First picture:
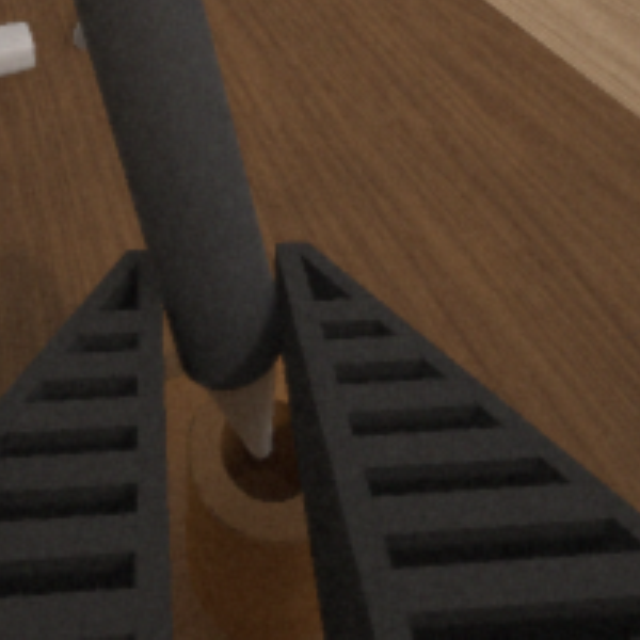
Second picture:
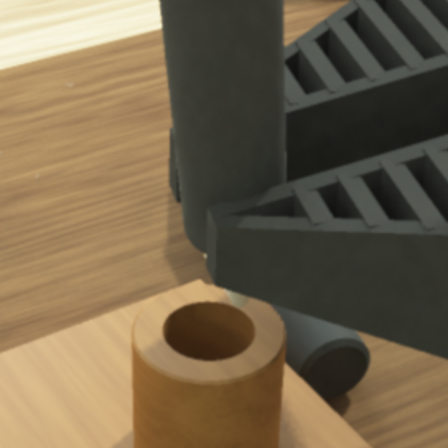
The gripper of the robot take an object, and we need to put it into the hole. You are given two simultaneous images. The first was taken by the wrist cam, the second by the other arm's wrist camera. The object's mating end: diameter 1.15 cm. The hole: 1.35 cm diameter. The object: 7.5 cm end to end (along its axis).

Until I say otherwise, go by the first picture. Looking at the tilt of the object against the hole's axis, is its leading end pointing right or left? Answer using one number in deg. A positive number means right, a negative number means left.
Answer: 15

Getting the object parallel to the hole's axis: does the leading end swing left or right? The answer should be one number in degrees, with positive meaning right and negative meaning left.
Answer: -15

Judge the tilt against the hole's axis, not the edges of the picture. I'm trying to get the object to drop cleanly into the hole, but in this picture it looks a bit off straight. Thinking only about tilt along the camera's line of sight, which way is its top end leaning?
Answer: Away from the camera

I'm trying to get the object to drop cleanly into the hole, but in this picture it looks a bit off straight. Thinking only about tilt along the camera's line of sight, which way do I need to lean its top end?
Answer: Toward the camera

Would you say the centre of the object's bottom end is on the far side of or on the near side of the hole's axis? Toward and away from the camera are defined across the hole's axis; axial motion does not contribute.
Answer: near side

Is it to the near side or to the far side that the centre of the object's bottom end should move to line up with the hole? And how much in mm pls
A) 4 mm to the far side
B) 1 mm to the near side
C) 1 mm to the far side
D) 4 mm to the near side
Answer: A
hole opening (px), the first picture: (268, 446)
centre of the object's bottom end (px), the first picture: (261, 449)
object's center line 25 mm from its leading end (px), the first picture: (218, 291)
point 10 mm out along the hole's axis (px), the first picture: (272, 397)
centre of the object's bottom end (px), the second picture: (240, 300)
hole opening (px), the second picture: (208, 330)
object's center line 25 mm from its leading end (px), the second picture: (232, 182)
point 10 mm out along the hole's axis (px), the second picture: (210, 275)
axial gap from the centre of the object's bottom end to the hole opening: 6 mm
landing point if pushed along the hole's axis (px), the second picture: (238, 334)
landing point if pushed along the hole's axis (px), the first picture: (259, 479)
